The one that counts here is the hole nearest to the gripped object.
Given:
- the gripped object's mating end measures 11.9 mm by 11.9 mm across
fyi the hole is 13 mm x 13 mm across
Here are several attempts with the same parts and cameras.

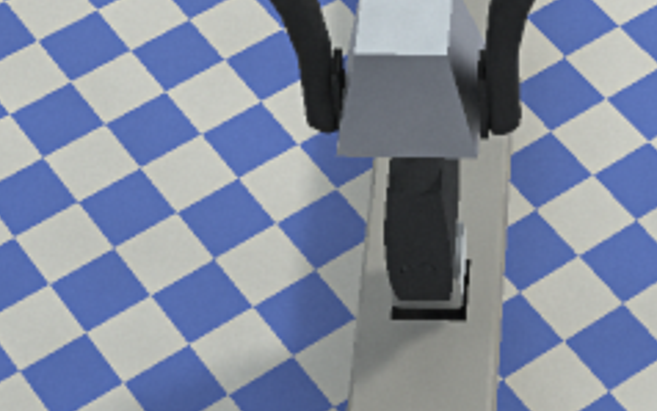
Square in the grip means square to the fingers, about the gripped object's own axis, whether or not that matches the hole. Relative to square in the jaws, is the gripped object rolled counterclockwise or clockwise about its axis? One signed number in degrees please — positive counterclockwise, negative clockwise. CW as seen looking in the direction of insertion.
0

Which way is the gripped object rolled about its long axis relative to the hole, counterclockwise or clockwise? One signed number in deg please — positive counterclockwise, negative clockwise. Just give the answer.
0
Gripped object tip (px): [430, 288]
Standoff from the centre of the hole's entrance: 0 mm

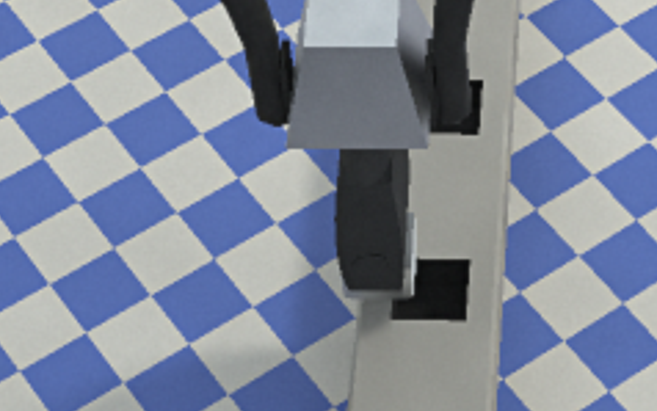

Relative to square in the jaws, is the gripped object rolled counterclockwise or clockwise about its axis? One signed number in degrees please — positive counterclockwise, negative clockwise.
0

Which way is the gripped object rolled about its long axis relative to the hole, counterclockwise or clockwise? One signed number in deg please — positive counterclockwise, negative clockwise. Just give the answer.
+2
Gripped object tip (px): [381, 278]
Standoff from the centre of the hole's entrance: 2 mm

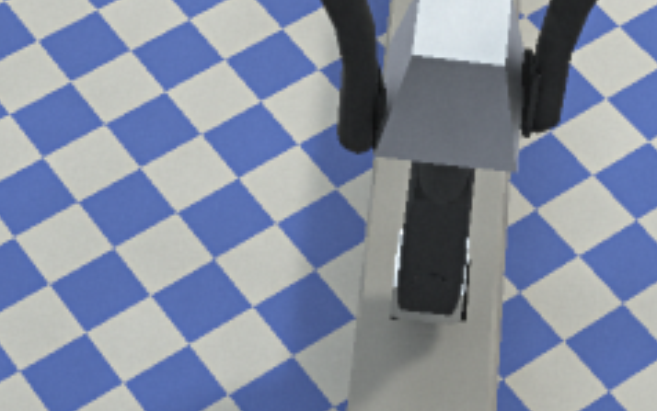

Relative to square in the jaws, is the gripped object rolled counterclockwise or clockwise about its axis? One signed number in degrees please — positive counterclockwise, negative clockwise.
-17

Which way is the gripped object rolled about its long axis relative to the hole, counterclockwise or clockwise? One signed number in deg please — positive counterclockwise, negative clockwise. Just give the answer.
-1
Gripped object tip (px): [426, 301]
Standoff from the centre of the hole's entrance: 2 mm

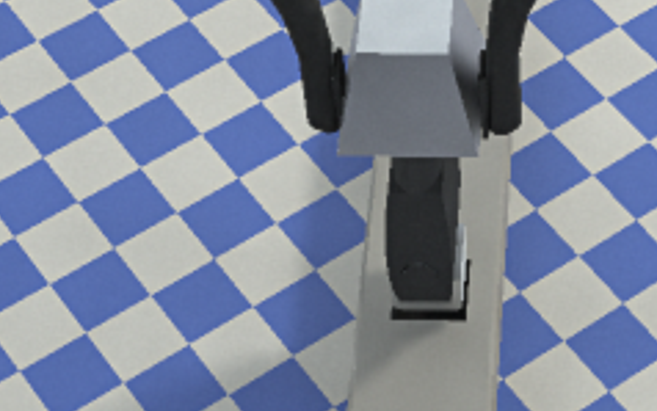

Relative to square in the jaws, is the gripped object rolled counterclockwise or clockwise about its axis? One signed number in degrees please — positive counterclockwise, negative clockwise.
0

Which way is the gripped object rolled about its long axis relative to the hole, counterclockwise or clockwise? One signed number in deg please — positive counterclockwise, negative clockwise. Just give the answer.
0
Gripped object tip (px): [431, 289]
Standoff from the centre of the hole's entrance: 0 mm
